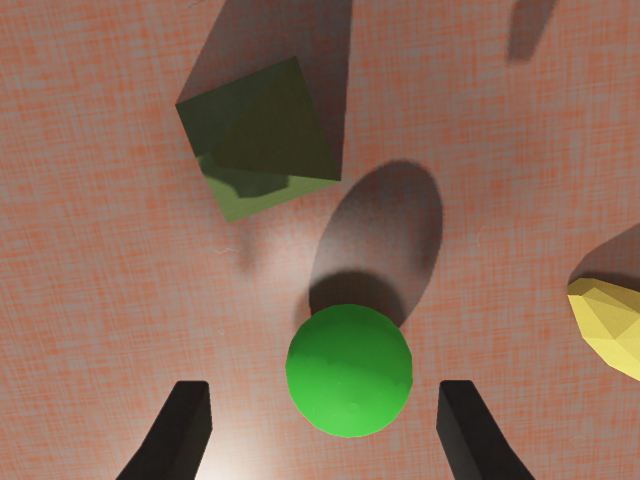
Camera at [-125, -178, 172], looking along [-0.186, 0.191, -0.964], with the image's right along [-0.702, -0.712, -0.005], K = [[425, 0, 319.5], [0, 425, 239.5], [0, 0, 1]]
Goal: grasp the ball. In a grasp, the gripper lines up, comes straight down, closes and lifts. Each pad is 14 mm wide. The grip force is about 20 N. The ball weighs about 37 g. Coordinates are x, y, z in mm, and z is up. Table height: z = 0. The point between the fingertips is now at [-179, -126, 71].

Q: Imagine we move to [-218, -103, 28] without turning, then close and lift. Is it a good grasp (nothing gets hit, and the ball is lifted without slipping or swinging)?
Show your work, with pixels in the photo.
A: Open fingertips: [275, 432] and [431, 432]
Their height above the table: 28 mm
Way in: clear.
The fingers overlap it by 11 mm from their tips.
They meet a corner or a slope.
That's too steep for friction to hold.
Answer: No.

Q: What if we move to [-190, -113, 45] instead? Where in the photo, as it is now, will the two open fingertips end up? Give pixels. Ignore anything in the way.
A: [232, 399] and [412, 399]

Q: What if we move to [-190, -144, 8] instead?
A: [298, 298] and [448, 298]

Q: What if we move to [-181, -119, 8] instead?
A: [242, 323] and [389, 322]
